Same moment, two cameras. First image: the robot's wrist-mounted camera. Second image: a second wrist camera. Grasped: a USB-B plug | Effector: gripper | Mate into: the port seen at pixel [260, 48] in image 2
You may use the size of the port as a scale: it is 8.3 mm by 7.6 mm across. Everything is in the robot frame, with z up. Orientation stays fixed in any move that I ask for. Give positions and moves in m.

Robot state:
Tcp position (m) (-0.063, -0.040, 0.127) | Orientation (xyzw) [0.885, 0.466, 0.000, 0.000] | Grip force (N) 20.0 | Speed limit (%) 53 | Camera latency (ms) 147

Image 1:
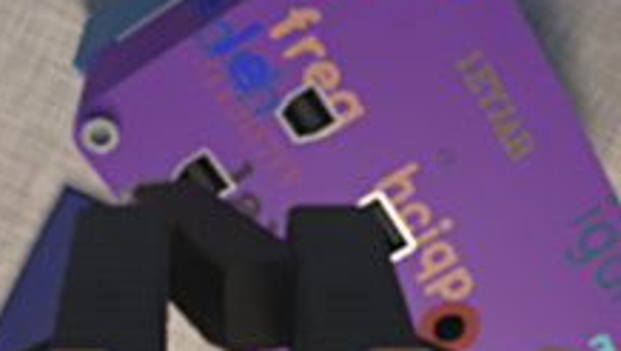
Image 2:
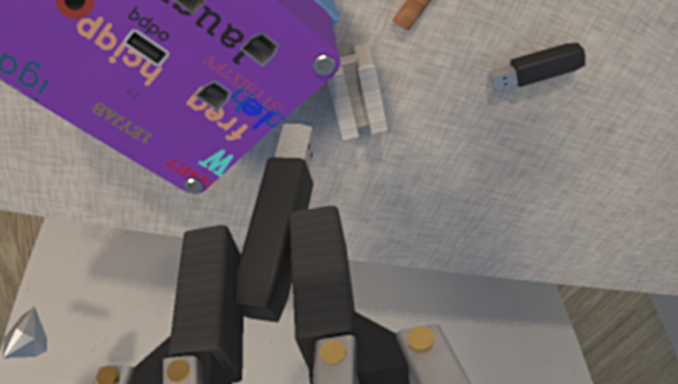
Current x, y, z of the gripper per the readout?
(-0.063, -0.040, 0.127)

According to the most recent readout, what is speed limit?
53%

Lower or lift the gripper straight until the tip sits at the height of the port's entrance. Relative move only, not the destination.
(0.000, 0.000, -0.032)

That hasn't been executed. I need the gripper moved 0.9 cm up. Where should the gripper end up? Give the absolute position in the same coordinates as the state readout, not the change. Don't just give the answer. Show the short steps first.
Now at (-0.063, -0.040, 0.127)
Move by (0.000, 0.000, 0.009)
x: -0.063 + 0.000 = -0.063
y: -0.040 + 0.000 = -0.040
z: 0.127 + 0.009 = 0.136
Answer: (-0.063, -0.040, 0.136)
